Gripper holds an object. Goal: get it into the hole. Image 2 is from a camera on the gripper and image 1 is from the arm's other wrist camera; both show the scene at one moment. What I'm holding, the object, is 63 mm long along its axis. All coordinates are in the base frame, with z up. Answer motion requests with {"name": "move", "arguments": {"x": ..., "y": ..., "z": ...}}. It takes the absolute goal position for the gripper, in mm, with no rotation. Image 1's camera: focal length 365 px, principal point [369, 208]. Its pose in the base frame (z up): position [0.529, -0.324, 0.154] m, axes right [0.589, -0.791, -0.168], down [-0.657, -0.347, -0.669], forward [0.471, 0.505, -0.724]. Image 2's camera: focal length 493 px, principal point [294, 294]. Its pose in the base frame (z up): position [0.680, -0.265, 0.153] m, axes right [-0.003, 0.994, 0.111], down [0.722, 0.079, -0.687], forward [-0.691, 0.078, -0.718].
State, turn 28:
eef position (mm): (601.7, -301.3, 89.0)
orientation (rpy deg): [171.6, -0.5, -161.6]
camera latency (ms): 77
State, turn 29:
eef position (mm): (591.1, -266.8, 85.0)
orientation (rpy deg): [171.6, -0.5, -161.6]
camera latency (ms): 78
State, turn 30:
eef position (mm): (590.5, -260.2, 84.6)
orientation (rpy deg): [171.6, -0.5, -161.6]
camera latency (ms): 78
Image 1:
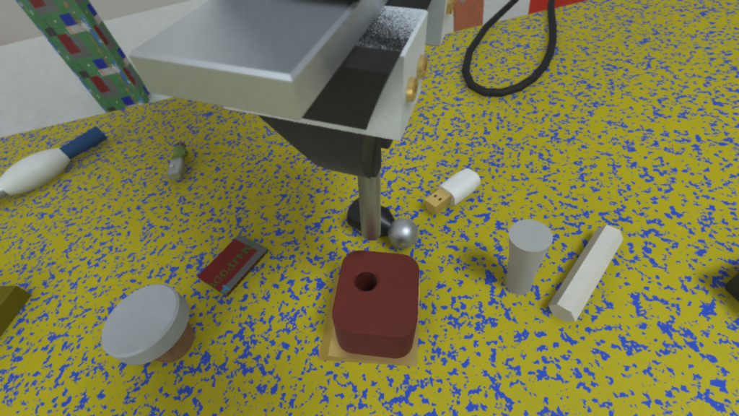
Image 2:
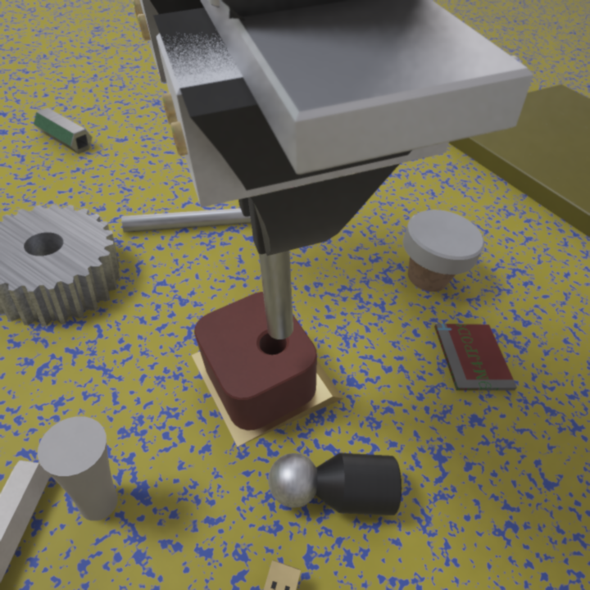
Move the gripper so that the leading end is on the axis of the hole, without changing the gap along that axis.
{"name": "move", "arguments": {"x": 581.7, "y": -263.8, "z": 84.8}}

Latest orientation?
[171.6, -0.5, -161.6]

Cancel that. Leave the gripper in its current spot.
{"name": "move", "arguments": {"x": 590.5, "y": -260.2, "z": 84.6}}
